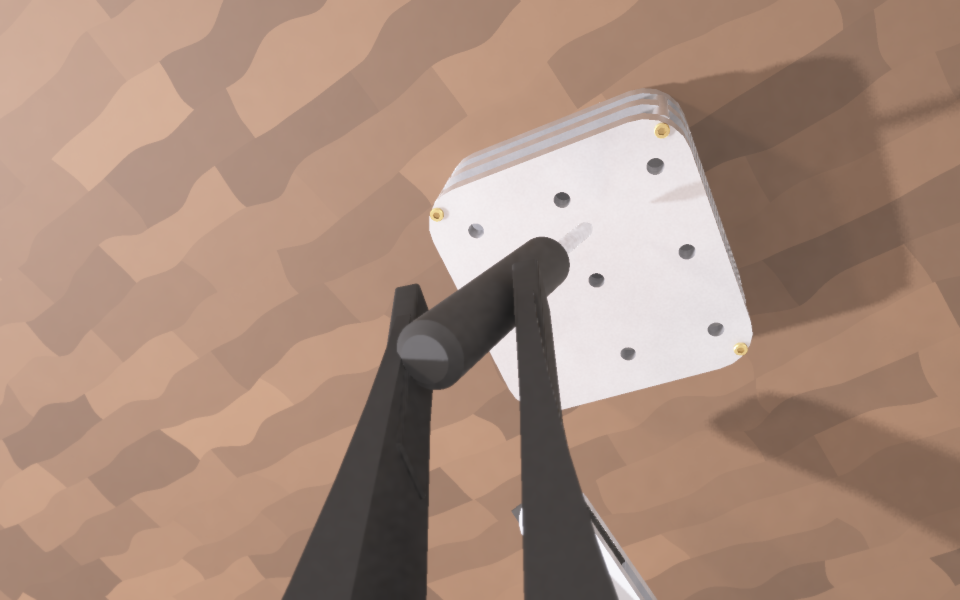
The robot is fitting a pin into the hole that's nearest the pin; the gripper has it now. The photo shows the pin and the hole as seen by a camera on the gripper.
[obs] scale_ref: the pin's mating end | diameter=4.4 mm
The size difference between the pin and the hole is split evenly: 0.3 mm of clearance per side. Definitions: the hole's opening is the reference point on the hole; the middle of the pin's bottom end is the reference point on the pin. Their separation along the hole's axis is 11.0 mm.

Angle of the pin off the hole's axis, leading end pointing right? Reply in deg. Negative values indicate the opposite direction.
14
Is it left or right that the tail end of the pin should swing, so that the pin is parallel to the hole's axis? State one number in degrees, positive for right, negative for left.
14
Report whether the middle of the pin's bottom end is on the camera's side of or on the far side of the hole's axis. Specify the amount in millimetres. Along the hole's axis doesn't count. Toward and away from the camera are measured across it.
Far side, 1 mm
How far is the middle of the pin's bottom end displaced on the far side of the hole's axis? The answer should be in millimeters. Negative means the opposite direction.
1
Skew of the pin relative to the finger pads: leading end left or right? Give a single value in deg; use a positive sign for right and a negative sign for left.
18
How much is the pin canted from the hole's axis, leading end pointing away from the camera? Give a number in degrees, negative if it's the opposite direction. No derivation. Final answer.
8
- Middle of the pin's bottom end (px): [591, 224]
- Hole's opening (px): [562, 200]
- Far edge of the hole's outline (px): [560, 207]
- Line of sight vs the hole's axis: 22°
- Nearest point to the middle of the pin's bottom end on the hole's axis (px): [558, 214]
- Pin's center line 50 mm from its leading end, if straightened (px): [579, 312]
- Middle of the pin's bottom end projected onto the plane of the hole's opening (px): [593, 209]
